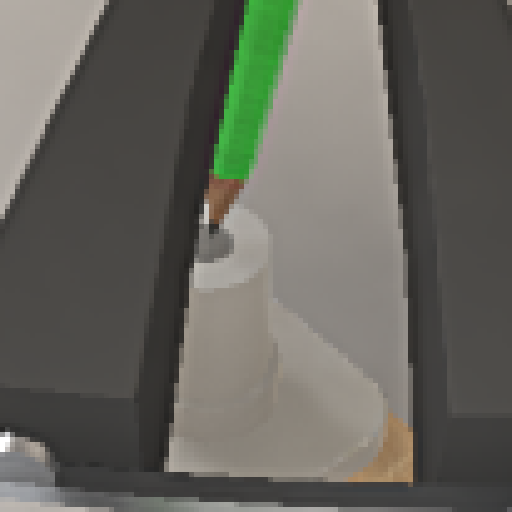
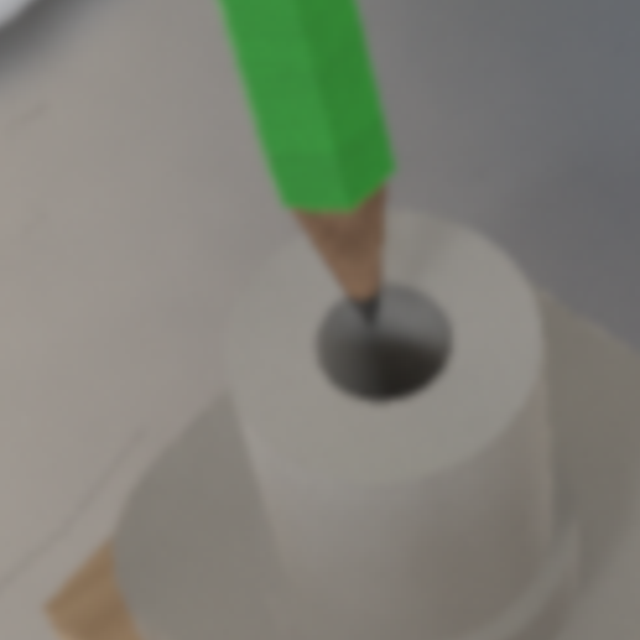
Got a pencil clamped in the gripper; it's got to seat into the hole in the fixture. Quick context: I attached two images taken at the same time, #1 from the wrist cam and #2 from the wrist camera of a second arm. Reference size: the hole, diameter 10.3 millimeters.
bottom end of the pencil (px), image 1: (211, 234)
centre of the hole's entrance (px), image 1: (205, 243)
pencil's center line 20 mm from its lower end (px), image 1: (234, 146)
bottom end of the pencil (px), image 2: (371, 321)
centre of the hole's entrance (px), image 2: (384, 342)
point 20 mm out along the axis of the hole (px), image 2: (358, 192)
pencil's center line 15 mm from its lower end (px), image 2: (333, 178)
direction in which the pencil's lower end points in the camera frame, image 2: [0.05, 0.67, 0.74]
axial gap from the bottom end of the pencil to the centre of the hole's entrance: 0.16 cm
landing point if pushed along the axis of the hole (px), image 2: (373, 332)
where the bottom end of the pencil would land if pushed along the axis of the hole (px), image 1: (211, 240)

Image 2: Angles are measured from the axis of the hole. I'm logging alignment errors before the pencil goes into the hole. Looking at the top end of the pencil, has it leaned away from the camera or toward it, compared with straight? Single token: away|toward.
away

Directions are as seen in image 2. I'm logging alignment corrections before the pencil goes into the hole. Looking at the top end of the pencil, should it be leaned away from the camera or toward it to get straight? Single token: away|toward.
toward

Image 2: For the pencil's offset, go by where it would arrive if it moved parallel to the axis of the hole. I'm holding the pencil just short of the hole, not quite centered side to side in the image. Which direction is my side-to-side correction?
Rightward.

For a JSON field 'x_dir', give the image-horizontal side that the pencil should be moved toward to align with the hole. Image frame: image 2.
right

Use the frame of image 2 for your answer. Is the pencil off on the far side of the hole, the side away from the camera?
Yes

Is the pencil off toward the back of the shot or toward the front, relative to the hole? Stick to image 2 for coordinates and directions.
Toward the back

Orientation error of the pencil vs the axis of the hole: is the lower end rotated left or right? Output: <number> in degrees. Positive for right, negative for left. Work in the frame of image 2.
3

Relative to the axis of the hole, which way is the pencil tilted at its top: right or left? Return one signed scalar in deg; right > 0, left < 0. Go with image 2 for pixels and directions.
-3

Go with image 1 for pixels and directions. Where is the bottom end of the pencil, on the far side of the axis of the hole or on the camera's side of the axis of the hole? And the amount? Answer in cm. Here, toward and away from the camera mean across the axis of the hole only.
0.06 cm to the far side
